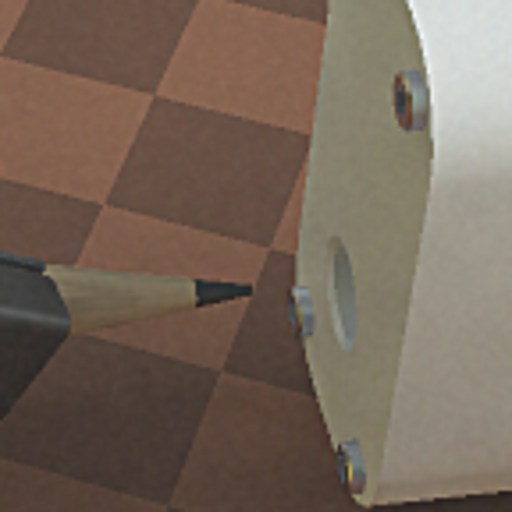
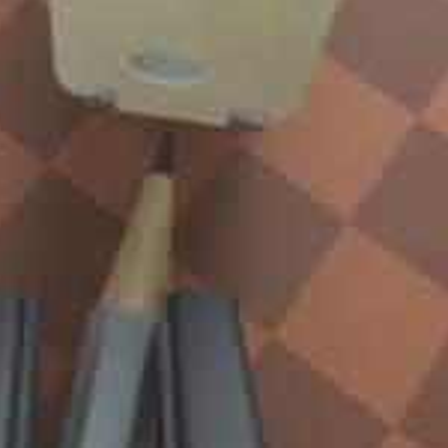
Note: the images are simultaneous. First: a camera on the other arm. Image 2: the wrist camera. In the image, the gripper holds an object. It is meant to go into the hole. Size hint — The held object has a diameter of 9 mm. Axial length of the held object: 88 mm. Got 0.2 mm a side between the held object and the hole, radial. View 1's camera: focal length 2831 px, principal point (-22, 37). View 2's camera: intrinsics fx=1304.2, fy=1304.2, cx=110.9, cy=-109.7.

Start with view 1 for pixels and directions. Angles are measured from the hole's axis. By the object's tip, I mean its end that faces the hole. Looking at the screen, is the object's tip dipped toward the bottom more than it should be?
Yes

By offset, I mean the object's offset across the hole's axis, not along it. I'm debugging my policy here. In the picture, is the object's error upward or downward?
Upward

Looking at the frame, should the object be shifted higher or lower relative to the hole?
Lower

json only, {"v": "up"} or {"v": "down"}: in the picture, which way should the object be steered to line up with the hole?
{"v": "down"}

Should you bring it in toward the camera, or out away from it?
Out away from it

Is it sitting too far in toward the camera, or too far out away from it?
Too far in toward the camera
